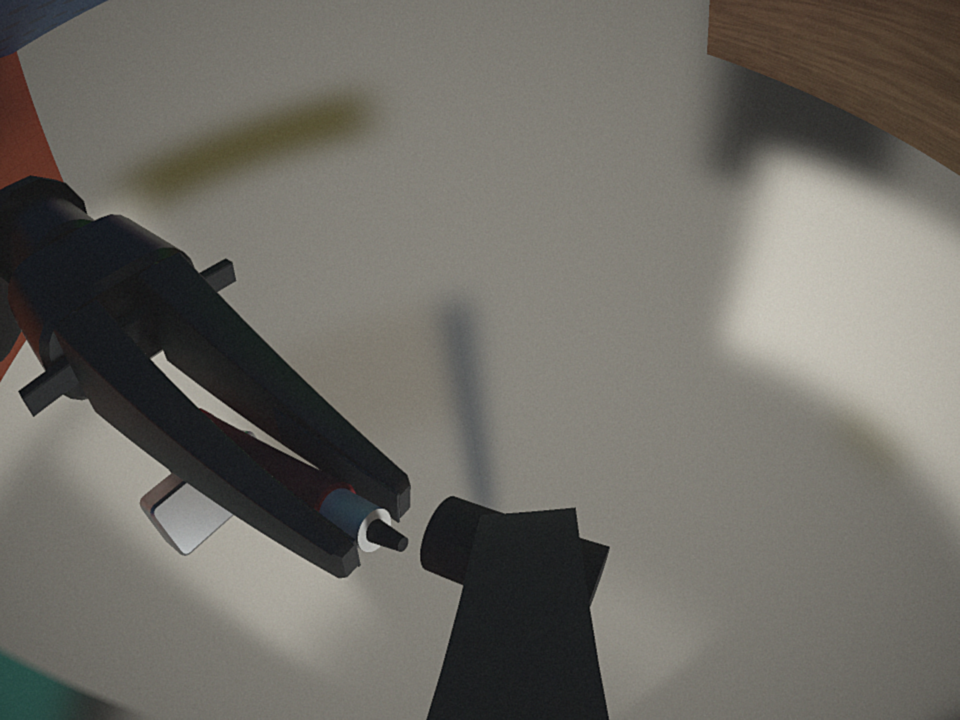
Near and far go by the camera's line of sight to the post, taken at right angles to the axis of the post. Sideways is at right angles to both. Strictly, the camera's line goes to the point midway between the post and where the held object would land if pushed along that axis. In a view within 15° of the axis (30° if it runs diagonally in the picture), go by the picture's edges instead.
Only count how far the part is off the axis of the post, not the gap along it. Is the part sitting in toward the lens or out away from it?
in
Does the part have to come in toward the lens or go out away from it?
out
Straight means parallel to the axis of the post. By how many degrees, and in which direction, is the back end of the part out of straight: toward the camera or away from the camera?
9.9°, away from the camera
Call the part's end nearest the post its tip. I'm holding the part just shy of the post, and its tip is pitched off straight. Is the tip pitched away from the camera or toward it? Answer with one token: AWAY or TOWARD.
TOWARD
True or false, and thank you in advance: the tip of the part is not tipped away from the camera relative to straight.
True
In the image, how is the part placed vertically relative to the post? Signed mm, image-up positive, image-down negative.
+5 mm
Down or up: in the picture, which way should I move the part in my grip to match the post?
down
